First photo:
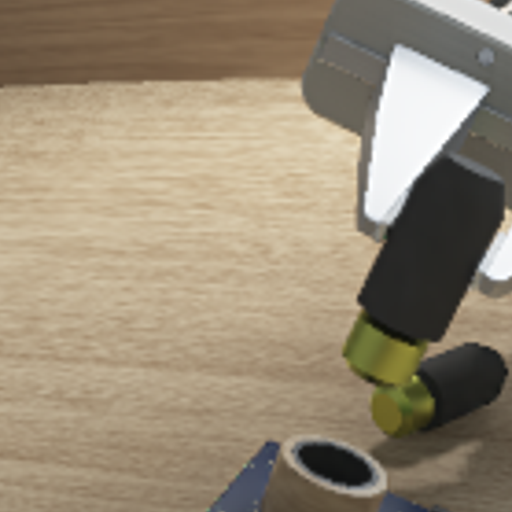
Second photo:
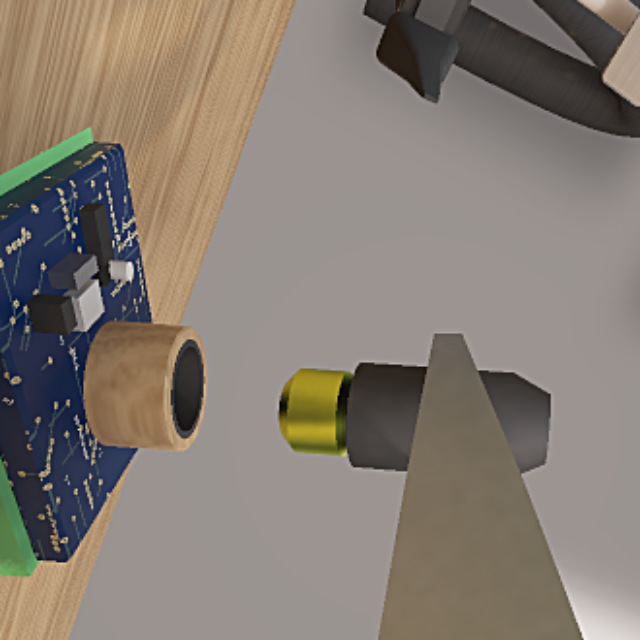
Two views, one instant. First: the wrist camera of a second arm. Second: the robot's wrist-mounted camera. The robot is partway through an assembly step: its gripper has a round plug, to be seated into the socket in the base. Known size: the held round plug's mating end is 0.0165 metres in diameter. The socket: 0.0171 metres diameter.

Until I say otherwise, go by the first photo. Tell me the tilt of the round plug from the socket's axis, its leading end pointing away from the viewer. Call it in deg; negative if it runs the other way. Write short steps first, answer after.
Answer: If it were straight, the round plug would be seen about 67° from end-on
It's seen about 73° from end-on
Its tail end leans 73 - 67 = 6° away from the viewer, so its leading end points toward the viewer
Answer: -6
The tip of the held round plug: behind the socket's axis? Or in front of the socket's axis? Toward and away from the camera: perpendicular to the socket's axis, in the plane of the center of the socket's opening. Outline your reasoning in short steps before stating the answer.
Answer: The first photo: leading end at [371, 375], socket at [335, 464]
The second photo: leading end at [288, 409], socket at [188, 389]
Let g be the gap along the axis, d the offset away from the first photo's camera, and s the offset to the right in the first photo
s ≈ 0.3 mm
In the first photo it looks 20.4 mm out along the axis: 0.9 g + 0.44 d = 20.4
In the second photo it looks 18.6 mm out along the axis: 0.95 g - 0.24 d - 0.2 s = 18.6
Solving: g = 20.7 mm, d = 4.1 mm
Answer: Behind
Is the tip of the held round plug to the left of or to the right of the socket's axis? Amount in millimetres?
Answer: Right, 0.3 mm
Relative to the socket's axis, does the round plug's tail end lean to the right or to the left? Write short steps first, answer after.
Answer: Leading end at [371, 375]
30 mm back along its center line: [432, 251]
If it were straight, that would be at [420, 250]
The difference has a component of 12.4 px to the right
At about 4.85 px/mm, that's 12.4 / 4.85 = 2.6 mm
Its tail end leans asin(2.6 / 30) = 5° that way, so its leading end points to the left
Answer: Right
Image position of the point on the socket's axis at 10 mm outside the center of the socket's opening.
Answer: [350, 425]
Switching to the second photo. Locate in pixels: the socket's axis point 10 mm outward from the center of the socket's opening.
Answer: [238, 393]
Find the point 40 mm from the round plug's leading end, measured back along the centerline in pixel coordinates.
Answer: [494, 425]
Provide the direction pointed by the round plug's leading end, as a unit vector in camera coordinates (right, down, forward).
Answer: [-0.99, -0.08, 0.12]
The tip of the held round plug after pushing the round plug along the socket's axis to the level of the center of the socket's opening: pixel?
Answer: [181, 401]
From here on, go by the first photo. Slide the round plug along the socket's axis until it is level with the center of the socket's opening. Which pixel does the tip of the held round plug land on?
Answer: [339, 456]
